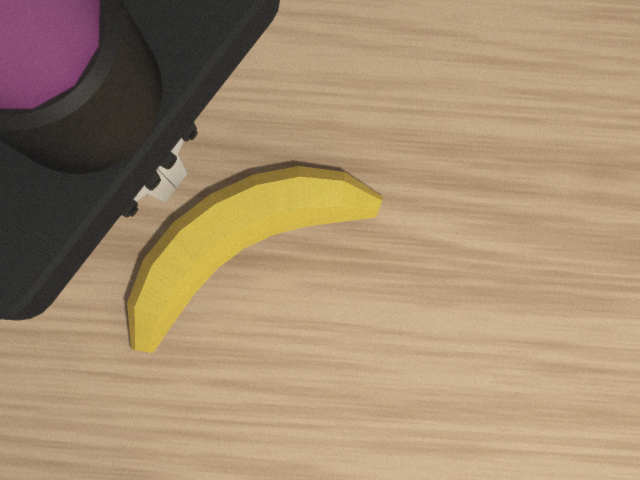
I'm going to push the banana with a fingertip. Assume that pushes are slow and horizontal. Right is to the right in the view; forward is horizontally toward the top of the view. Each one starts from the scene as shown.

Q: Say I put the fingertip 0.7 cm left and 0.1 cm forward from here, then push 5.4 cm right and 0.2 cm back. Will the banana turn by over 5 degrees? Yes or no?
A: Yes

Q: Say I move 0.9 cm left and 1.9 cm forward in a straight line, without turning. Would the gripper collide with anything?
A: No.

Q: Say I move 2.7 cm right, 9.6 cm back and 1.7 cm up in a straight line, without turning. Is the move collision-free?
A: No.
